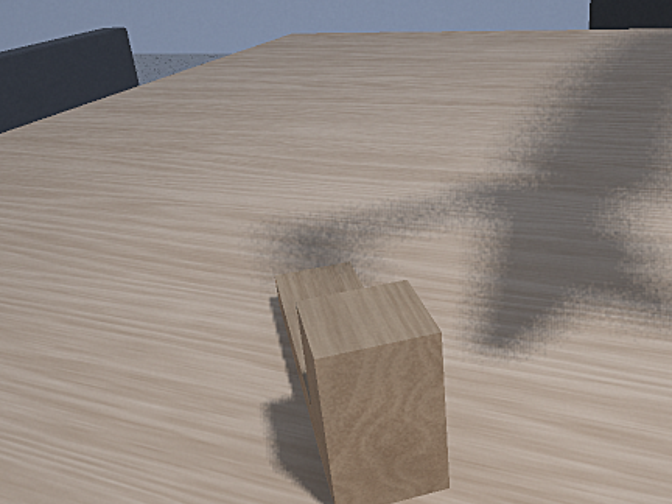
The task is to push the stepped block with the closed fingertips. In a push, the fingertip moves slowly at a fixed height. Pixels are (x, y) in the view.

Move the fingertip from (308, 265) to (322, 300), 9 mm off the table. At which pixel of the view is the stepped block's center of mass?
(353, 365)

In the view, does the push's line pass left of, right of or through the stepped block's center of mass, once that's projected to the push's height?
Through it

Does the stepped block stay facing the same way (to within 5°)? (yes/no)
yes
